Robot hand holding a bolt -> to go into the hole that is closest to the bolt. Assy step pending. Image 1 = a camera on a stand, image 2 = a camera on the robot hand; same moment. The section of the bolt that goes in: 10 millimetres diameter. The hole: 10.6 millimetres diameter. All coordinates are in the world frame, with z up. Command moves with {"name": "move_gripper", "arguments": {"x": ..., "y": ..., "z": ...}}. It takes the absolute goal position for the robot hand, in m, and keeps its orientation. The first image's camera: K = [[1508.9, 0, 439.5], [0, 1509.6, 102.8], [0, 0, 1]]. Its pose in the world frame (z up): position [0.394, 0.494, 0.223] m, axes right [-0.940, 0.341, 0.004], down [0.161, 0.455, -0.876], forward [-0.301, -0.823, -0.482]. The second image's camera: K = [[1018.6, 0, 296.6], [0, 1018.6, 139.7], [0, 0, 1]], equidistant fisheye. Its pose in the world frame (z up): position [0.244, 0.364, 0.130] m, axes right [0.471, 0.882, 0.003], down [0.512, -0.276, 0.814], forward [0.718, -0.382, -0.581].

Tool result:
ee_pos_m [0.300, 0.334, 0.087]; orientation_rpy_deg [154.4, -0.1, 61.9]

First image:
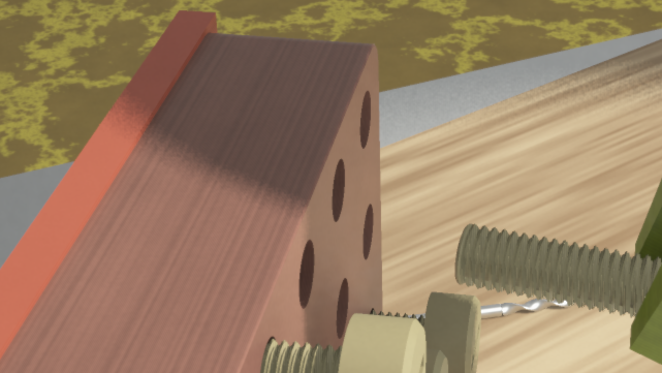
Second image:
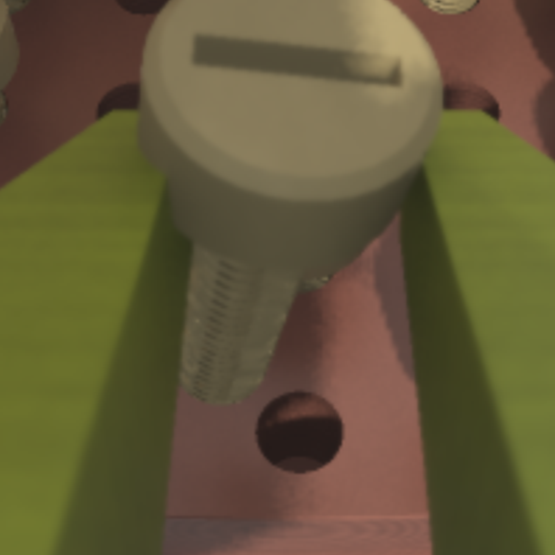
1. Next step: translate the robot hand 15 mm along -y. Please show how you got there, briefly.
Now at [0.300, 0.334, 0.087]
Move by [0.000, -0.015, 0.000]
x: 0.300 + 0.000 = 0.300
y: 0.334 - 0.015 = 0.319
z: 0.087 + 0.000 = 0.087
Final answer: {"name": "move_gripper", "arguments": {"x": 0.300, "y": 0.319, "z": 0.087}}
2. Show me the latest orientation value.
[154.4, -0.1, 61.9]
